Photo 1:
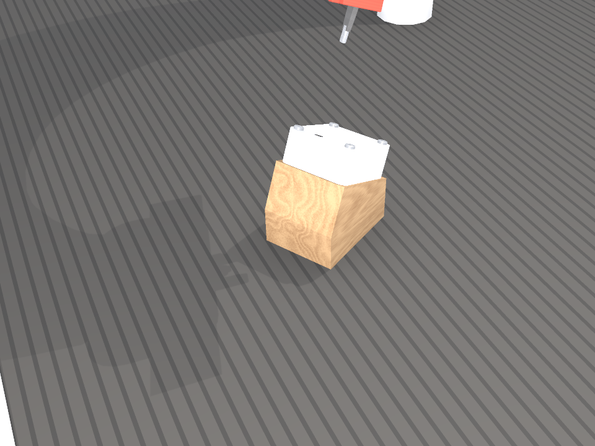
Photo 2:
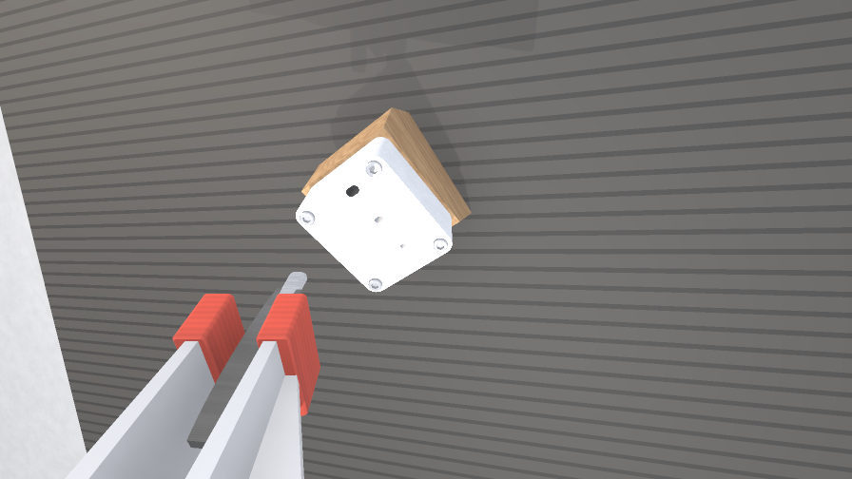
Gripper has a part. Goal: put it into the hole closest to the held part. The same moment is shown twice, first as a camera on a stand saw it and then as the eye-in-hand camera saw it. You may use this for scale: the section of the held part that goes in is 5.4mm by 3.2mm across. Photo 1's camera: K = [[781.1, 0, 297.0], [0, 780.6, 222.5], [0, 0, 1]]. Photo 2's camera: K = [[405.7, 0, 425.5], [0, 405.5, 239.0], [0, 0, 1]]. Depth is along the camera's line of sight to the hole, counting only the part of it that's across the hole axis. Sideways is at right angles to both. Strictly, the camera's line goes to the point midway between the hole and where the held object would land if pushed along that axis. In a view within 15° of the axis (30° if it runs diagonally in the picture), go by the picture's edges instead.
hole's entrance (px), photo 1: (318, 135)
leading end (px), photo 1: (342, 42)
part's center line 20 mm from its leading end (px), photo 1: (352, 10)
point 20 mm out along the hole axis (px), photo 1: (326, 105)
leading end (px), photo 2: (299, 275)
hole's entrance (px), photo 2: (352, 191)
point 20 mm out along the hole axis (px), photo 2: (342, 213)
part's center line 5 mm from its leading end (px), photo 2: (293, 286)
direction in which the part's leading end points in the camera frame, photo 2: [0.09, -0.56, 0.82]
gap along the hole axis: 61.5 mm
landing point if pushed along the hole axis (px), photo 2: (342, 187)
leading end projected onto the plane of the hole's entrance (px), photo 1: (319, 137)

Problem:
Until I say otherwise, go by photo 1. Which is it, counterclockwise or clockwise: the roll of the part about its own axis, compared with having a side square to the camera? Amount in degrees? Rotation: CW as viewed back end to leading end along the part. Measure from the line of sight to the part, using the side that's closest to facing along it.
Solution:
Unclear from this view: somewhere between 5° clockwise and 49° counterclockwise. I'd look again from closer, or from another side.

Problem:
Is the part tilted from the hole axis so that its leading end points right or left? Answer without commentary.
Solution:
left

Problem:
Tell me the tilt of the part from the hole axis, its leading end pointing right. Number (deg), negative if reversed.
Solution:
-3

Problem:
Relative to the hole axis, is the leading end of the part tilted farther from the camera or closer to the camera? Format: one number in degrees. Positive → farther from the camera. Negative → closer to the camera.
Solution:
2

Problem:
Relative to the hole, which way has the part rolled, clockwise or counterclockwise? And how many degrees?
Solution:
clockwise, 37°

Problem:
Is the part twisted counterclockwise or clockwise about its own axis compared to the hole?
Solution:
clockwise

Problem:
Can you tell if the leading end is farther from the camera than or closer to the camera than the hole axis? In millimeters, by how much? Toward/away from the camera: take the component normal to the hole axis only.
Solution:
closer, 4.4 mm
